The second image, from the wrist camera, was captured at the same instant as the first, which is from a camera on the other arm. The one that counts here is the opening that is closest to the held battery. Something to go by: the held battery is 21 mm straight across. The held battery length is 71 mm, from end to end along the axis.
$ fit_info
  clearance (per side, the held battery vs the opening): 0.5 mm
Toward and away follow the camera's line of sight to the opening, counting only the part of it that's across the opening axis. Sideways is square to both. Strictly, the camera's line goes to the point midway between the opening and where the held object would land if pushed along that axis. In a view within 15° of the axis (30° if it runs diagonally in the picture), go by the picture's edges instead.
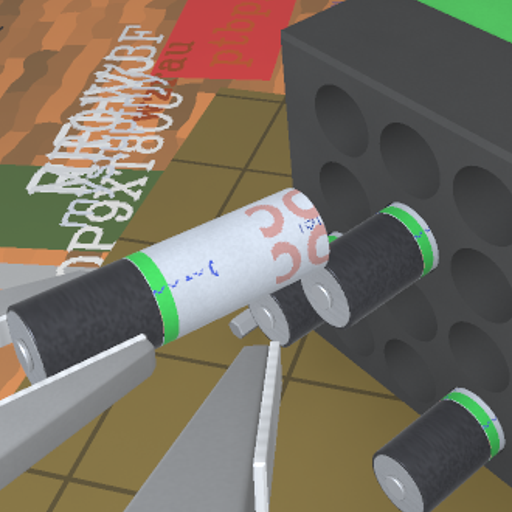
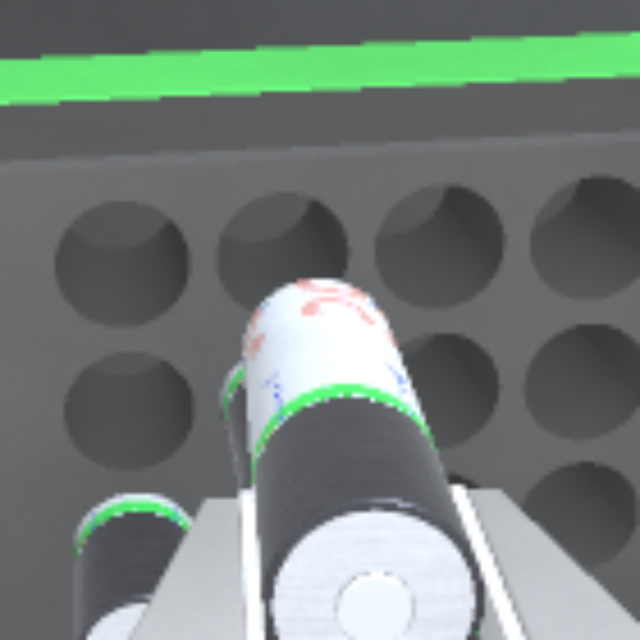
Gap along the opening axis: 35.9 mm
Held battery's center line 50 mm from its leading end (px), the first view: [115, 313]
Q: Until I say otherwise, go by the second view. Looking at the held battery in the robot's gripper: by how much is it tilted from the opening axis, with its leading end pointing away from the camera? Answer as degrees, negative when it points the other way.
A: 5
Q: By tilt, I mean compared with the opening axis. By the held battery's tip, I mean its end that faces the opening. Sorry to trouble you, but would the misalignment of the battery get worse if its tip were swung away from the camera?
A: Yes
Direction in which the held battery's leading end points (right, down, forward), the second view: [-0.01, -0.23, 0.97]
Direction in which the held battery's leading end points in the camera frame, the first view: [0.79, -0.31, 0.53]
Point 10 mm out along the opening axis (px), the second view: [291, 277]
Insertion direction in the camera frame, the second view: [-0.10, -0.29, 0.95]
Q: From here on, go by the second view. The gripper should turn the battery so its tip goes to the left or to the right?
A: So the tip goes to the left.
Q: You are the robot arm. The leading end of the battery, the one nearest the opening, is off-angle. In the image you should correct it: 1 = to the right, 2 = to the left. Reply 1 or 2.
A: 2
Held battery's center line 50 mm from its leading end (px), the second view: [352, 508]
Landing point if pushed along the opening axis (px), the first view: [409, 165]
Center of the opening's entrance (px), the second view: [282, 256]
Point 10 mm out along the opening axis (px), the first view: [381, 177]
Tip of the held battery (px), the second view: [317, 349]
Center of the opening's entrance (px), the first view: [409, 161]
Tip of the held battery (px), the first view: [304, 228]
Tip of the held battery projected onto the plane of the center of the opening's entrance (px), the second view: [283, 263]
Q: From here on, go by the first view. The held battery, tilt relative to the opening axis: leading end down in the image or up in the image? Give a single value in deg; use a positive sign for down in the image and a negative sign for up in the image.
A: 6
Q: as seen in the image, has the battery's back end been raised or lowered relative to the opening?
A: it's been raised.
